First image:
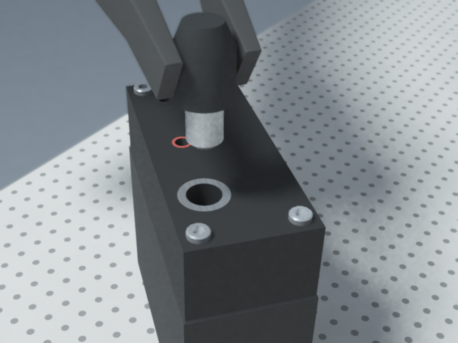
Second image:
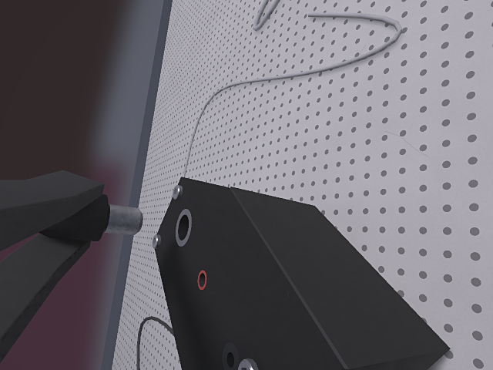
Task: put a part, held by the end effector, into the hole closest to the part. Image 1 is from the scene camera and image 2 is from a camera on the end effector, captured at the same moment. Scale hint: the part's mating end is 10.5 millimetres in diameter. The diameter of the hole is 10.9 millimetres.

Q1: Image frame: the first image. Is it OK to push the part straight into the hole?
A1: Yes. It's lined up and straight, so slide it straight in.
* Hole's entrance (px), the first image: (204, 194)
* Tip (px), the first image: (204, 142)
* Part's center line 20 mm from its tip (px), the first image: (203, 77)
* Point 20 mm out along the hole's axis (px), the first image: (204, 137)
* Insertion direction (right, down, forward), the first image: [-0.02, 0.81, 0.58]
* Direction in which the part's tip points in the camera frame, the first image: [-0.01, 0.83, 0.56]
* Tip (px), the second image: (139, 222)
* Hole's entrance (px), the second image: (183, 227)
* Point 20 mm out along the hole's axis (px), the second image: (135, 221)
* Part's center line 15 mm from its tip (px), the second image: (98, 217)
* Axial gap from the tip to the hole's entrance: 18 mm
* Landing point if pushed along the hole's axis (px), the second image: (183, 227)
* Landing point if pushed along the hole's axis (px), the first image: (204, 194)
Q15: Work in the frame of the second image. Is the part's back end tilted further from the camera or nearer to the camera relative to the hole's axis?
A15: Nearer
